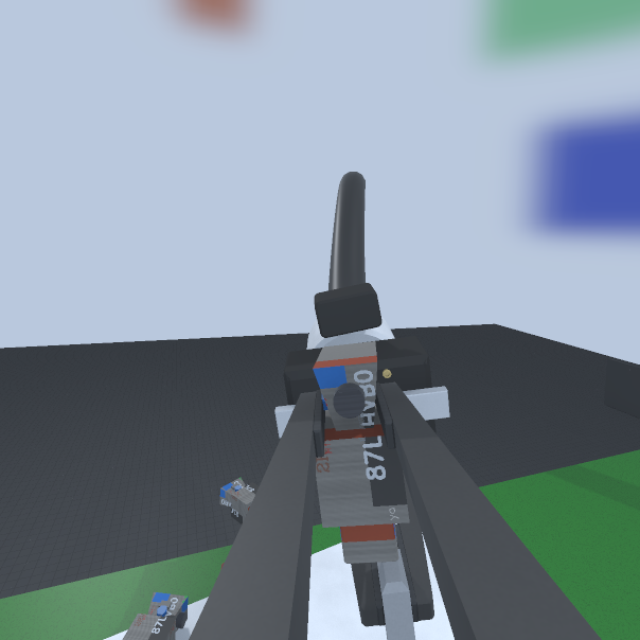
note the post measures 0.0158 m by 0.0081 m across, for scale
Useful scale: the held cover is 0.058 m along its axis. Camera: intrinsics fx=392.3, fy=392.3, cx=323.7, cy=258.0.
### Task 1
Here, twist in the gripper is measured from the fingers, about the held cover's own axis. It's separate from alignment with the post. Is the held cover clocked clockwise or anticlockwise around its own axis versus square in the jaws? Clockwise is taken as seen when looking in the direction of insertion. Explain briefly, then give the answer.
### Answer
Across its leading end, its midline runs from [346, 535] to [396, 533]
Square in the fingers, that would run from [346, 537] to [395, 531]
So it's rolled about 5° clockwise
=> clockwise
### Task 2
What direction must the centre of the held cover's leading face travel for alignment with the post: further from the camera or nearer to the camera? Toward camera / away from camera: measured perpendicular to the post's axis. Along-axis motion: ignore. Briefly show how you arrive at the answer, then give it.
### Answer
Leading end at [370, 534], post at [390, 564]
Gap along the axis ≈ 8.5 mm
Pushed straight on, it lands at [374, 560]
Its miss has a component of 6.2 px further from the camera
Scale that way ≈ 2.63 px/mm
Offset = 6.2 / 2.63 = 2.4 mm
=> nearer
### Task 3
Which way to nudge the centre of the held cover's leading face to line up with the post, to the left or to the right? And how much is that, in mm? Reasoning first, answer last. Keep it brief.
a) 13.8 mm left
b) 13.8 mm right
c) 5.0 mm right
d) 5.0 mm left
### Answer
Leading end at [370, 534], post at [390, 564]
Gap along the axis ≈ 8.5 mm
Pushed straight on, it lands at [374, 560]
Its miss has a component of 15.8 px to the left
Scale that way ≈ 3.18 px/mm
Offset = 15.8 / 3.18 = 5.0 mm
=> c
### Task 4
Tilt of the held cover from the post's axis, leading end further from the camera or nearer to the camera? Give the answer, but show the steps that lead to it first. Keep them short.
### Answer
If it were straight, the held cover would be seen about 52° from end-on
It's seen about 55° from end-on
Its rear end leans 55 - 52 = 3° further from the camera, so its leading end points nearer to the camera
=> nearer
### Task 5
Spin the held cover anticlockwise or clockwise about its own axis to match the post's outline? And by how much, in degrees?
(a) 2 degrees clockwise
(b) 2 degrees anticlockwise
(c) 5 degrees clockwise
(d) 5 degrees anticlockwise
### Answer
d
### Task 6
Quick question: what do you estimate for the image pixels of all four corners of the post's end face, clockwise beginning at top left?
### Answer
[380, 550], [394, 548], [401, 581], [386, 583]
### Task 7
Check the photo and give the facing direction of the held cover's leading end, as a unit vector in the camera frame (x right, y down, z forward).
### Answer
[0.13, 0.99, -0.01]
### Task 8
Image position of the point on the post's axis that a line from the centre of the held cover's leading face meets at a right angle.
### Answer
[387, 538]
